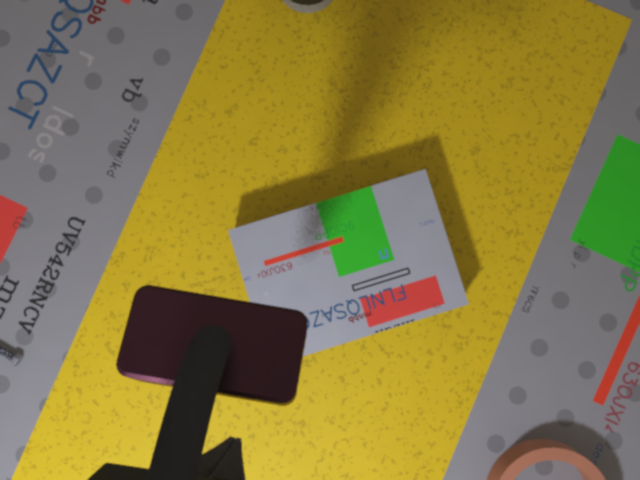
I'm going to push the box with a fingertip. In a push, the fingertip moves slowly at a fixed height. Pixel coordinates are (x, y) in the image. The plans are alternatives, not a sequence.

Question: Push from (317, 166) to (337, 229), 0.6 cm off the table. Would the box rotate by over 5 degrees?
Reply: No.

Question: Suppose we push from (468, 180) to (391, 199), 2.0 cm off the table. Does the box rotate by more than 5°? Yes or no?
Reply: Yes

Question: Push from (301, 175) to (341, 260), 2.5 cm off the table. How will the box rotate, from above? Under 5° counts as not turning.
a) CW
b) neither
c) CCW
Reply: b

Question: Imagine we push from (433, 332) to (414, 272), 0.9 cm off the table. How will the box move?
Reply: It slides, and turns counterclockwise by about 20° (seen from above).

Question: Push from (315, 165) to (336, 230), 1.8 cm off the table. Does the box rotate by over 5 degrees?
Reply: No.

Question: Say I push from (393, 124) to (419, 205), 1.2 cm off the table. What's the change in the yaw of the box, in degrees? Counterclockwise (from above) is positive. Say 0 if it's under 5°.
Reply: -14

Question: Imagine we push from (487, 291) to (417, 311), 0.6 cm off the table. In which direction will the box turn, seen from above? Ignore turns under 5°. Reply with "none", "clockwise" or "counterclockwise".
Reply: clockwise

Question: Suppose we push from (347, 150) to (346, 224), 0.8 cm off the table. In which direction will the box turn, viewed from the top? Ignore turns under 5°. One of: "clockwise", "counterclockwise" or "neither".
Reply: neither

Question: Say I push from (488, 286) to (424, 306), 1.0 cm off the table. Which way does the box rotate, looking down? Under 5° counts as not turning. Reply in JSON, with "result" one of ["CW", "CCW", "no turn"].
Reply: {"result": "CW"}

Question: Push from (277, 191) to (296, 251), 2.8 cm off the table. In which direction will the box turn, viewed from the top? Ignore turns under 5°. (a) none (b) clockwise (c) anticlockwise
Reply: c

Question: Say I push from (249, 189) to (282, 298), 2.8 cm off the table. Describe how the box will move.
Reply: It slides, and turns counterclockwise by about 30° (seen from above).

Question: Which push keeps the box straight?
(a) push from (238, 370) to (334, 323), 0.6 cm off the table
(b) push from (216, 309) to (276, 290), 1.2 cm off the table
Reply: (b)

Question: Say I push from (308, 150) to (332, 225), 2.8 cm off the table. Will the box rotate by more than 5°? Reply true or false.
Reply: false
